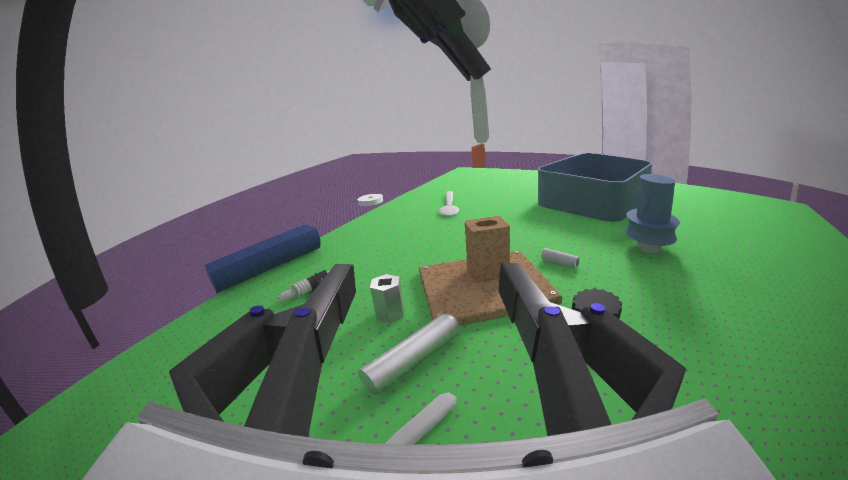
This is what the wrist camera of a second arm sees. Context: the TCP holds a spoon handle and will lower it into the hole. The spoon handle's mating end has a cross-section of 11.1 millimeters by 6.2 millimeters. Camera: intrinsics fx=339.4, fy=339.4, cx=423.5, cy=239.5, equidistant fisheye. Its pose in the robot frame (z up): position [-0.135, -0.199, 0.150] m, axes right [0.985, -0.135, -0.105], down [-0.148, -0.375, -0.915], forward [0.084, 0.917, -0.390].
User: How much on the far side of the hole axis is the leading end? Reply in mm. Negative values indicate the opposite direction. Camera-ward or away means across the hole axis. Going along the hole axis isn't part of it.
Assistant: +2.0
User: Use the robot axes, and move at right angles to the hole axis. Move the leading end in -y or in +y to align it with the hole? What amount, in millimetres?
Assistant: -y, 2.0 mm
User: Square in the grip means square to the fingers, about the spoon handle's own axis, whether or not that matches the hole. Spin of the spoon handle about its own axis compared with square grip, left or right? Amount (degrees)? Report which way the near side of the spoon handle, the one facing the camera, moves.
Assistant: Hard to tell from this view: probably between 29° left and 2° right. I'd look again from closer, or from another side.
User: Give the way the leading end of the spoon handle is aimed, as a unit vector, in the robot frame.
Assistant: [0.00, 0.00, -1.00]
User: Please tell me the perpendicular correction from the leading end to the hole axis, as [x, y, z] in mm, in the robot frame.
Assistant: [-0.4, -2.0, 0.0]
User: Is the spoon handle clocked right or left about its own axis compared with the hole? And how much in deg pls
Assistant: Can't tell exactly from this view: somewhere between 36° left and 4° left. A closer look or another angle would help.
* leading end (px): x=482, y=142
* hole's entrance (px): x=486, y=223
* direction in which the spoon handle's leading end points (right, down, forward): [0.11, 0.91, 0.39]
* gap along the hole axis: 63.2 mm
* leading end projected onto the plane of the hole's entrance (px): x=486, y=222
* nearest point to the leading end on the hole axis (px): x=482, y=142
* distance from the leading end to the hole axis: 2.0 mm
